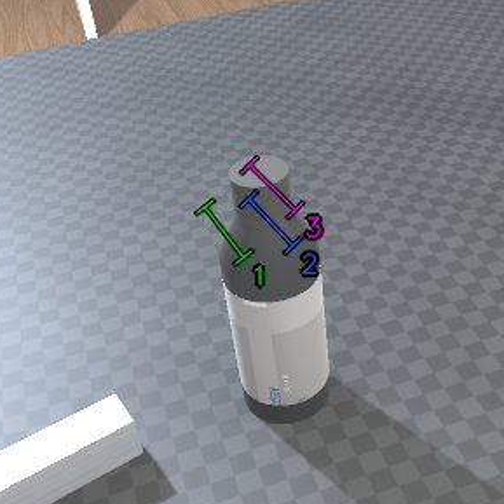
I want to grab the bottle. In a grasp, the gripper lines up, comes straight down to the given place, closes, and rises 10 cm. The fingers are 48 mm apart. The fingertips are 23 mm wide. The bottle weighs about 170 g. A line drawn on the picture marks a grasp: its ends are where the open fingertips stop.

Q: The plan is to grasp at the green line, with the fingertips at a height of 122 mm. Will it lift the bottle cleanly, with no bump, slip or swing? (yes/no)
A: no
